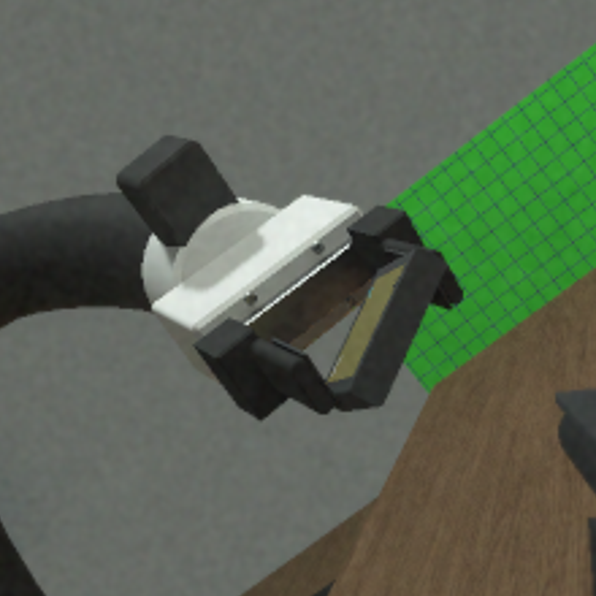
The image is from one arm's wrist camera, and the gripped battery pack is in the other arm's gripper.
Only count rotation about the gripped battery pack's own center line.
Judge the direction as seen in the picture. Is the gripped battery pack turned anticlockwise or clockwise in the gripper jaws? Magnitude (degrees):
Anticlockwise, 25°
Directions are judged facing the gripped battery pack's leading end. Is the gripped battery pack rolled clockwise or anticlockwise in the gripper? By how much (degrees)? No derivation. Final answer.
Anticlockwise, 25°
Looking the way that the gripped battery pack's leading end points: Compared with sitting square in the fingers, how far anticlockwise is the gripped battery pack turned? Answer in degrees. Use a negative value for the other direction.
-25
